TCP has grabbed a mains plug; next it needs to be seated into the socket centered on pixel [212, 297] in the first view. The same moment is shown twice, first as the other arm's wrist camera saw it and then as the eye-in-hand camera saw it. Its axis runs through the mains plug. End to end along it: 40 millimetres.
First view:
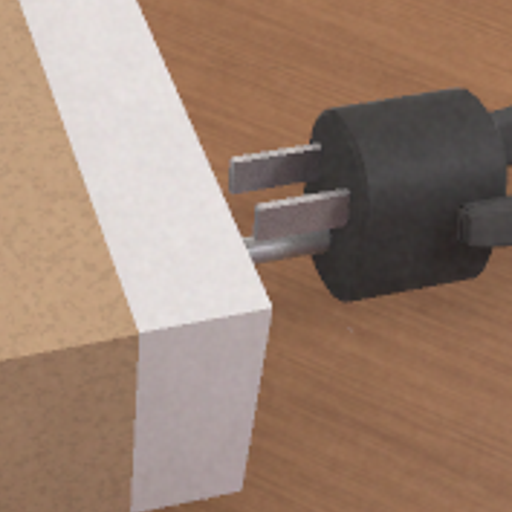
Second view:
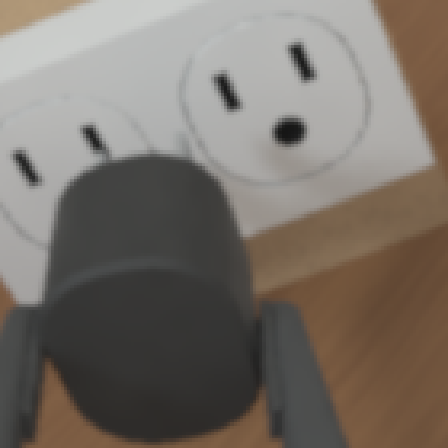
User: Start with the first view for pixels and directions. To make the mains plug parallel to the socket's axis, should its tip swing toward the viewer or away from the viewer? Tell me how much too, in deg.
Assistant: 0 deg
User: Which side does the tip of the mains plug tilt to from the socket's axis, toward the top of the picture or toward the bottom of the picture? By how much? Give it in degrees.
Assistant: 0 deg
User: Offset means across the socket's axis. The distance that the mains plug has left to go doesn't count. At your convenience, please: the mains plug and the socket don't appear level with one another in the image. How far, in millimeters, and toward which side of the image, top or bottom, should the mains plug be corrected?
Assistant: Toward the bottom, 10.5 mm
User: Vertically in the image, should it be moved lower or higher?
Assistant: Lower
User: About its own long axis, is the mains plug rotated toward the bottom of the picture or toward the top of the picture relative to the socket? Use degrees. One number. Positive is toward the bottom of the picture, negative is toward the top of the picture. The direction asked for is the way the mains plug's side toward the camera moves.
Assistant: -7
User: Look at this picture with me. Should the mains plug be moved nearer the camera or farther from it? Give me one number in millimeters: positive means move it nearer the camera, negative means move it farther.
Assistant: +10.0 mm
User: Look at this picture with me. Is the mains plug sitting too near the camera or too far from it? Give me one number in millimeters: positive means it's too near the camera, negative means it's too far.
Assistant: -10.0 mm
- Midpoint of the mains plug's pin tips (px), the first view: (240, 225)
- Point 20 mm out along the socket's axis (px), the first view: (333, 275)
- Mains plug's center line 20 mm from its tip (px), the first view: (354, 204)
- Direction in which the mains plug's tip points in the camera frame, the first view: [-0.96, 0.20, -0.18]
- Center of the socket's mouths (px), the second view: (74, 179)
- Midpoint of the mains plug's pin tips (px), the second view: (155, 183)
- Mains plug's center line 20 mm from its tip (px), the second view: (154, 262)
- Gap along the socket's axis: 9.3 mm
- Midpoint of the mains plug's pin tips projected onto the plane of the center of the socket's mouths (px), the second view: (156, 152)
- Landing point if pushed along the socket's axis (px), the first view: (185, 234)
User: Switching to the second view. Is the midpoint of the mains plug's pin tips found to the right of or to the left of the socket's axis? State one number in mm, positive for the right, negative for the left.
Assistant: 12.9
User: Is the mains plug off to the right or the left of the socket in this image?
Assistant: The right
